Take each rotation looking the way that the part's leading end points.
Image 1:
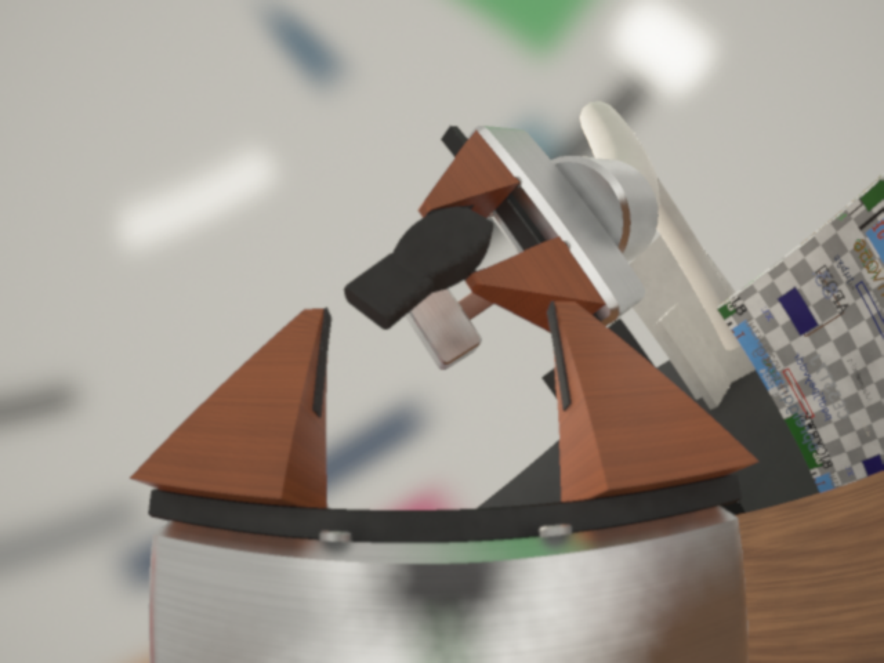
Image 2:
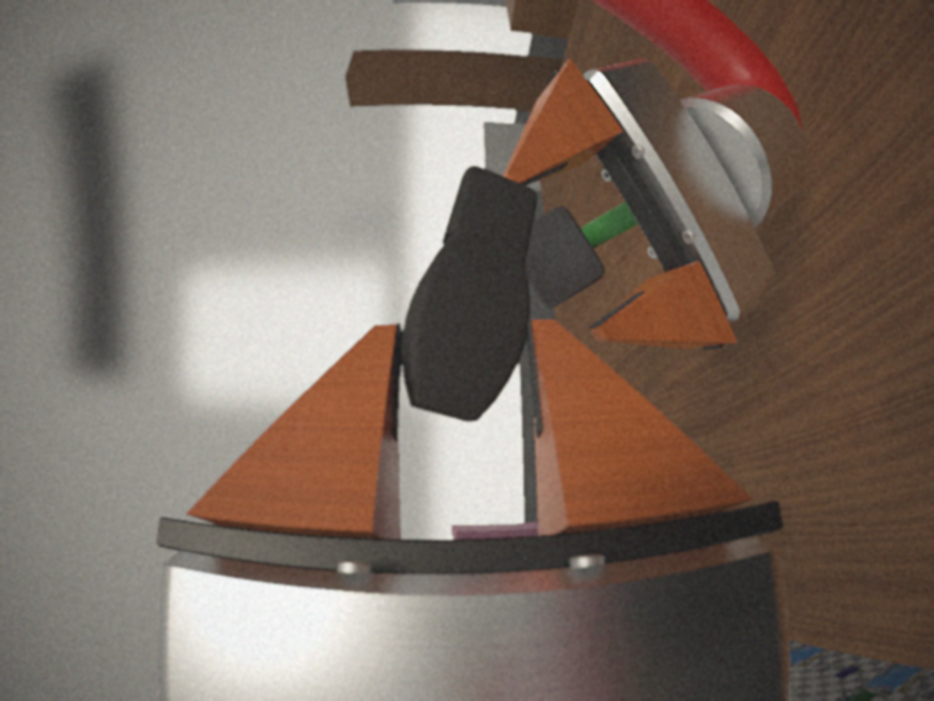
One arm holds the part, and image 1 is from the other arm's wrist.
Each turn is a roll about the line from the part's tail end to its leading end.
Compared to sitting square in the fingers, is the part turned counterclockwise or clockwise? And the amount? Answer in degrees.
Clockwise, 19 deg
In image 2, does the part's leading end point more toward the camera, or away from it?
Away
